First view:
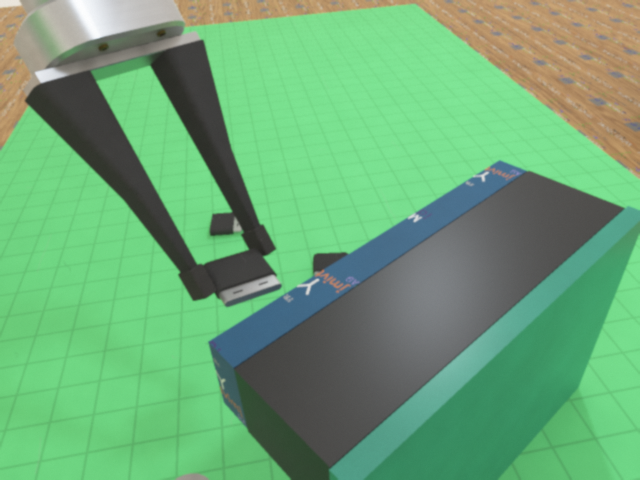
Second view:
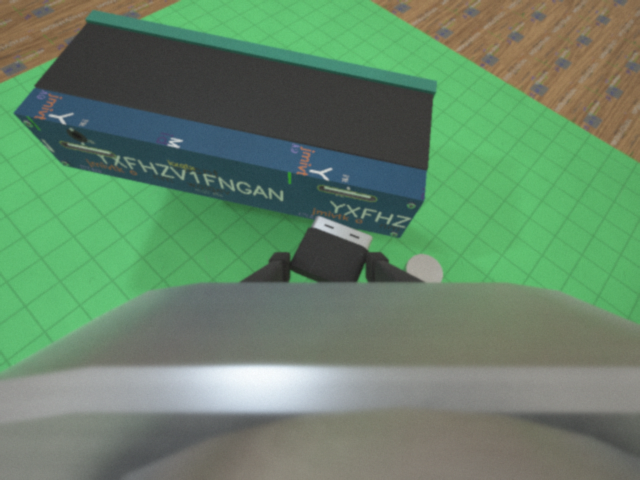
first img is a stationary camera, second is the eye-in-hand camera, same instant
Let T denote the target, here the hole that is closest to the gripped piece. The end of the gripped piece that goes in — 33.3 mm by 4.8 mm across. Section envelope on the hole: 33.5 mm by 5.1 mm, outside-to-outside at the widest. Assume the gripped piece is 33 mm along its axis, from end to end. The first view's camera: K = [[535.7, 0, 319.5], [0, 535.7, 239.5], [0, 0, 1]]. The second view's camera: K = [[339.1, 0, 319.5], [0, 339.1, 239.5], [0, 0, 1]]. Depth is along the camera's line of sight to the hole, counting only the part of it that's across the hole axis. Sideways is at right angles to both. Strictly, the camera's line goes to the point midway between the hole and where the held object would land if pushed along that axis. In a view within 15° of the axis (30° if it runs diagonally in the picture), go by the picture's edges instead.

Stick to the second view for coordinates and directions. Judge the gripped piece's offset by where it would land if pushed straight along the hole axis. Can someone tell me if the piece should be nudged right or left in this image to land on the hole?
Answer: It should be nudged left.

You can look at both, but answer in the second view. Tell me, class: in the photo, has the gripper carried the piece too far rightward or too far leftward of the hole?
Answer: It has carried it too far rightward.

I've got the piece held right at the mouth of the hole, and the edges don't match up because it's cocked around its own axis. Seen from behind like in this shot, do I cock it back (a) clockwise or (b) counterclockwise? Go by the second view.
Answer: a

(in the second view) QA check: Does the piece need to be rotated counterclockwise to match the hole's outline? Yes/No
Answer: No

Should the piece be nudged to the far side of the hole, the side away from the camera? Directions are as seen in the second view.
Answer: No

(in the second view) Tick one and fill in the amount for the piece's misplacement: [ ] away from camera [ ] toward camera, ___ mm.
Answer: Away from camera, 2.6 mm

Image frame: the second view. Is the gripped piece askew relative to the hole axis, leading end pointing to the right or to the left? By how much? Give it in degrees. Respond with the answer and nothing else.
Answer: 12° right
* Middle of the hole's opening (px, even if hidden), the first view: (280, 309)
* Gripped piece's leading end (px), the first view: (254, 295)
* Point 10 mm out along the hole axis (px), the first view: (268, 299)
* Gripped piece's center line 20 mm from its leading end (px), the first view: (239, 274)
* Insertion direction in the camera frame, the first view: [0.66, 0.43, -0.61]
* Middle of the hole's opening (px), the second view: (347, 193)
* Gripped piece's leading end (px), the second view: (344, 227)
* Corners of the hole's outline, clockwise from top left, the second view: (319, 184), (376, 197), (374, 202), (318, 190)
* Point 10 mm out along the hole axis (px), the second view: (344, 208)
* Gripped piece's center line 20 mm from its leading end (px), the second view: (329, 258)
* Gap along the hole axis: 20.4 mm
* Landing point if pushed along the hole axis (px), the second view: (350, 196)
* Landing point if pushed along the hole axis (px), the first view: (277, 315)
